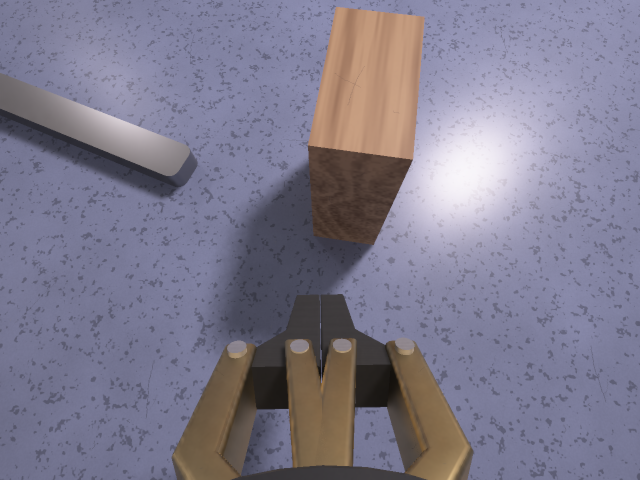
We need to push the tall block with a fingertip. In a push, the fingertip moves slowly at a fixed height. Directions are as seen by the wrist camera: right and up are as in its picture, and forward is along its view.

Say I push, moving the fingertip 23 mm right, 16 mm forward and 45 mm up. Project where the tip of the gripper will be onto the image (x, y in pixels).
(380, 184)

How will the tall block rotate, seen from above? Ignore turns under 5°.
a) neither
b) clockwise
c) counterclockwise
c
